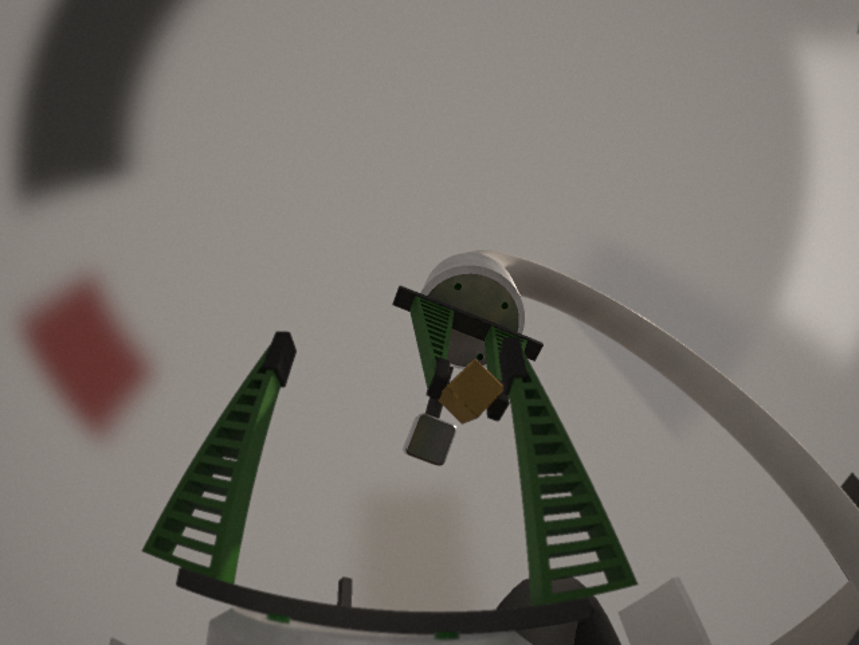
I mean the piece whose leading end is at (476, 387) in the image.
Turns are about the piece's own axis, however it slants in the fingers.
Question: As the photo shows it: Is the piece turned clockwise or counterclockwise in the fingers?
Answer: clockwise
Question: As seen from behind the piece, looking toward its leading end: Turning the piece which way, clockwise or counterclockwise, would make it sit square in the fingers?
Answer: clockwise
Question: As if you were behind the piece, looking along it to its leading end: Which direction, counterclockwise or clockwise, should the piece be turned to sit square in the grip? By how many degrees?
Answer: clockwise, 25.5 degrees
